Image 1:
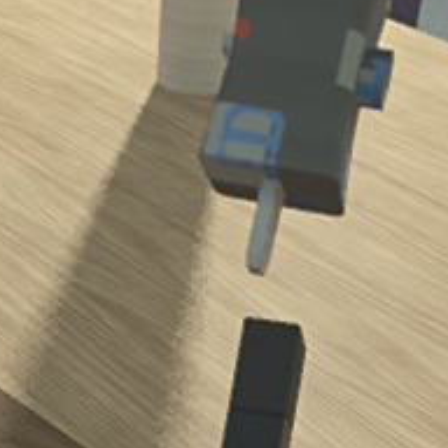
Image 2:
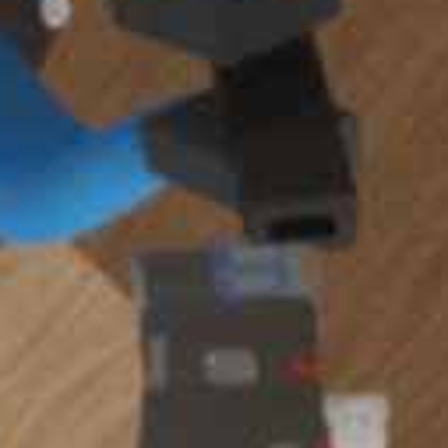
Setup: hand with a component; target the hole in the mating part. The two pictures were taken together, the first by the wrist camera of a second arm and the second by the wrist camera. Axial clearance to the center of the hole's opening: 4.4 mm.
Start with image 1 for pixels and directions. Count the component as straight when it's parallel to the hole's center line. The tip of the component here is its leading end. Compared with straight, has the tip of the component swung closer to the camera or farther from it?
farther

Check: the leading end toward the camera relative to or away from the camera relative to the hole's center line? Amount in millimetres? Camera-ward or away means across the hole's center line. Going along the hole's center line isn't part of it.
toward, 7.6 mm

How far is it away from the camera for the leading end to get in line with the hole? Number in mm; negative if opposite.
7.6

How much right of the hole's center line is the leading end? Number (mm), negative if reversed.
-3.7

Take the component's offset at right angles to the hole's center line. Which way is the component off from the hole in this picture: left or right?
left

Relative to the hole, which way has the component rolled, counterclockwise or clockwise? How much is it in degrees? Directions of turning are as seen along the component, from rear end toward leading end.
0 deg

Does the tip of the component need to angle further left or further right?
Further right

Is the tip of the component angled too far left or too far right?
Too far left
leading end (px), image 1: [254, 271]
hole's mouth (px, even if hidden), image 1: [276, 331]
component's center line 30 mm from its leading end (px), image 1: [313, 8]
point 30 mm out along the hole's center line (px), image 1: [318, 88]
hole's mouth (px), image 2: [302, 227]
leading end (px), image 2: [224, 242]
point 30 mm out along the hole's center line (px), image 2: [353, 441]
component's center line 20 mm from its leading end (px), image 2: [232, 397]
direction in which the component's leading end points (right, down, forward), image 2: [-0.05, -0.80, 0.60]
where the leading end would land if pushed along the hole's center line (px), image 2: [219, 214]
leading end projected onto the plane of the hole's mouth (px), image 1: [247, 309]

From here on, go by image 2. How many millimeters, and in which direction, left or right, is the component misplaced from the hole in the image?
7.6 mm, left

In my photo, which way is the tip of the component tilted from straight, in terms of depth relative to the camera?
Toward the camera

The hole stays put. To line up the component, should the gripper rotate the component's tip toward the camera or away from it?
Rotate the tip 3° away from the camera.

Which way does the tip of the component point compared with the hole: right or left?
Right

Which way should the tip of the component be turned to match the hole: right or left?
Left
